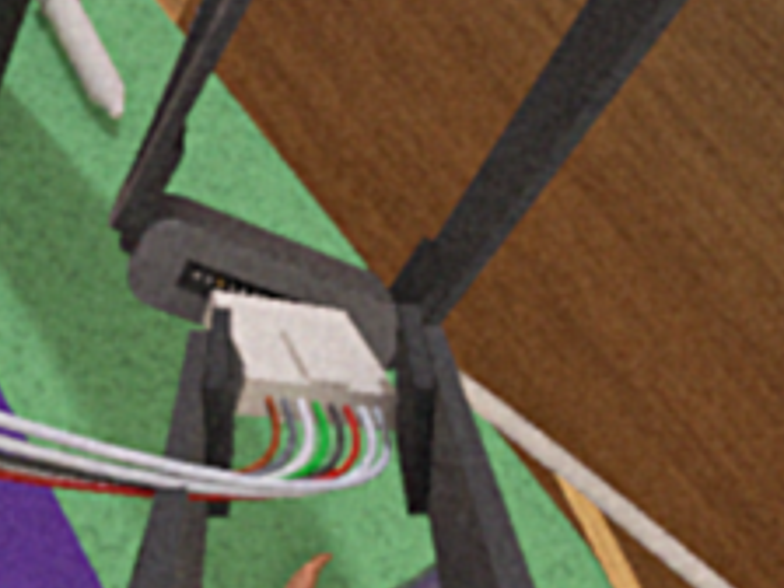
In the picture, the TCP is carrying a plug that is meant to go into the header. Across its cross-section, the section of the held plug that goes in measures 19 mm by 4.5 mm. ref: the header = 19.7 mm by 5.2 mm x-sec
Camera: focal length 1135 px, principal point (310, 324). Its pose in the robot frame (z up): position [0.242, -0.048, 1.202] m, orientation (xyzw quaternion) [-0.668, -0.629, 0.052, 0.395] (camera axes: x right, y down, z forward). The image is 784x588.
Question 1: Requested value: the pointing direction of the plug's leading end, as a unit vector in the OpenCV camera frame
[-0.27, -0.46, 0.85]

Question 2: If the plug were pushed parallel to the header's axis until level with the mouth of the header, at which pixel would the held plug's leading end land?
(258, 251)

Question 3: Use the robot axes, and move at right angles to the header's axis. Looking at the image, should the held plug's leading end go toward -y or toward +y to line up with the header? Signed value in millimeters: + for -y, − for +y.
1.1

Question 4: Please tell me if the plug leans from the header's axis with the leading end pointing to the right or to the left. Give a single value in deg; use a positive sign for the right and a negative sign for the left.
-7

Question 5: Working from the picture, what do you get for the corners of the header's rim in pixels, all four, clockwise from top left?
(187, 257), (300, 301), (287, 329), (175, 286)

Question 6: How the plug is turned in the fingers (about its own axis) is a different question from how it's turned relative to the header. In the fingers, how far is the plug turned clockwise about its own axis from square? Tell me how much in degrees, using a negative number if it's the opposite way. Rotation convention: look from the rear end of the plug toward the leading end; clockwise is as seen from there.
17

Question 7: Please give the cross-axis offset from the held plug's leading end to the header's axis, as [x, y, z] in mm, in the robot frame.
[3.3, -1.1, -7.0]

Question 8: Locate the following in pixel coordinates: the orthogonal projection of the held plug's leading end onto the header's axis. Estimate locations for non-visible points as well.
(251, 364)

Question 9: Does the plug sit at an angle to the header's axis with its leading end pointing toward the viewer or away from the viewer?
Toward

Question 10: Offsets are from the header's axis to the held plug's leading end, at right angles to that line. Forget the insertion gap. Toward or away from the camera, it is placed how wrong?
Too much toward the camera

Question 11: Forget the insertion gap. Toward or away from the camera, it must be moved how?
Away from the camera

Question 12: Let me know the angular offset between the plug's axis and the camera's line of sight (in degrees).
31

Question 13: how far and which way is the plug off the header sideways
4.6 mm right

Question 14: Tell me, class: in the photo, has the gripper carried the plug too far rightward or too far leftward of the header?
It has carried it too far rightward.

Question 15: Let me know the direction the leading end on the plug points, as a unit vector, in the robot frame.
[-0.90, 0.11, -0.42]

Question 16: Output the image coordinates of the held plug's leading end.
(274, 315)

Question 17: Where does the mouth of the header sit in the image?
(238, 294)

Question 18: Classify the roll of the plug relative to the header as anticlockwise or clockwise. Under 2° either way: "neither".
Anticlockwise

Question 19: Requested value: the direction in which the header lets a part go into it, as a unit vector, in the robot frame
[-0.85, 0.27, -0.45]
